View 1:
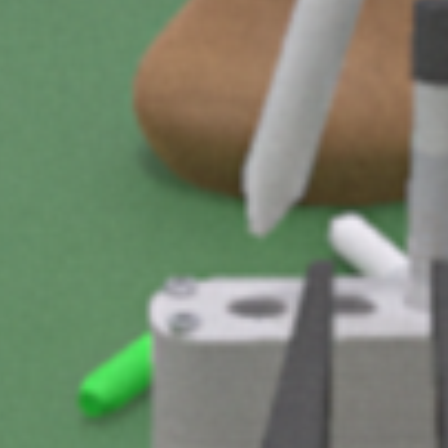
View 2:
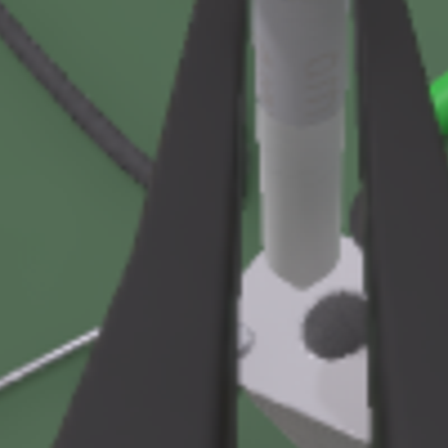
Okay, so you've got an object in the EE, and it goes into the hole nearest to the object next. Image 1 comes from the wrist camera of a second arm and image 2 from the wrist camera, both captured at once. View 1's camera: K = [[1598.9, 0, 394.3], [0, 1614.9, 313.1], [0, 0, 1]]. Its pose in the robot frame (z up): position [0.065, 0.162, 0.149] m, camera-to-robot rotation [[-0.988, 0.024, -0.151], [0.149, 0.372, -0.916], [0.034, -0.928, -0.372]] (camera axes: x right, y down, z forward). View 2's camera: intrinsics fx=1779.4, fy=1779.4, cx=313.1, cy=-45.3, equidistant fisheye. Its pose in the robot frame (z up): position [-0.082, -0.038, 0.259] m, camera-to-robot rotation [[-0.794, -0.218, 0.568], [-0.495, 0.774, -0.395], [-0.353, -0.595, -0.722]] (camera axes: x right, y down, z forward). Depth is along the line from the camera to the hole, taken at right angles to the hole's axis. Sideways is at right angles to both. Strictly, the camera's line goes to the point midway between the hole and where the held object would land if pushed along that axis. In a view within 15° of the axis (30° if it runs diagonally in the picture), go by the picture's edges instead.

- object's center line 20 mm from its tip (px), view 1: (293, 120)
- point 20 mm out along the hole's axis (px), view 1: (258, 196)
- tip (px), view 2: (302, 282)
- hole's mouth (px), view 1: (258, 306)
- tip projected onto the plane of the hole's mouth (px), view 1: (257, 306)
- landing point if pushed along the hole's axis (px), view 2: (335, 324)
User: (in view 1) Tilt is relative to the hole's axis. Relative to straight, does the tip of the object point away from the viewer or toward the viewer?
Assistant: toward
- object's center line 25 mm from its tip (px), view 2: (301, 188)
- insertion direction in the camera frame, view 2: [0.35, 0.59, 0.72]
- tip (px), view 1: (258, 233)
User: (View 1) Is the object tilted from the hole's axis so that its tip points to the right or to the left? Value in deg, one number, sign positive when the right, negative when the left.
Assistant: -17.1
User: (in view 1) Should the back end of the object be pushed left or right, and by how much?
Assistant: Left, 17.1°
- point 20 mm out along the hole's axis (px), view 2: (285, 260)
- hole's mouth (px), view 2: (336, 324)
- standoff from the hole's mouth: 13.4 mm
